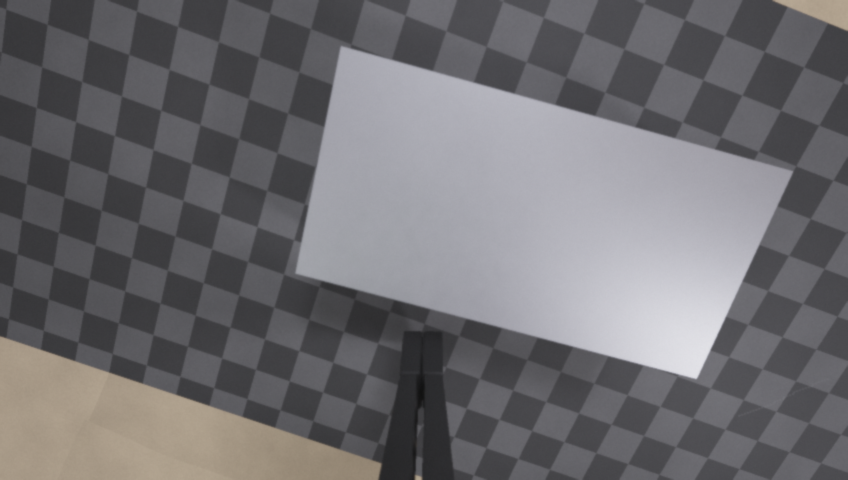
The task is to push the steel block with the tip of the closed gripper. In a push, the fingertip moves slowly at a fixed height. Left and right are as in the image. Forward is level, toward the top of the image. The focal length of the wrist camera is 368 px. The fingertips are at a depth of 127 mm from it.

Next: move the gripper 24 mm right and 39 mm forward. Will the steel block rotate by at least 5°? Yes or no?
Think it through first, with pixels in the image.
The push goes from [423, 349] to [499, 238].
In the image, it goes mostly up.
The center of mass is at [516, 214]. Projected to the push's height, it's at [512, 212].
The push's line passes through the center of mass.
Pushing up, through the center of mass, slides it with almost no turn.
Answer: No

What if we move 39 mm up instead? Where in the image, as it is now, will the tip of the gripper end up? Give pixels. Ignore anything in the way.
[417, 428]

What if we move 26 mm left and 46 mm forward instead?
[343, 216]

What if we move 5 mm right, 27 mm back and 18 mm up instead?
[438, 458]
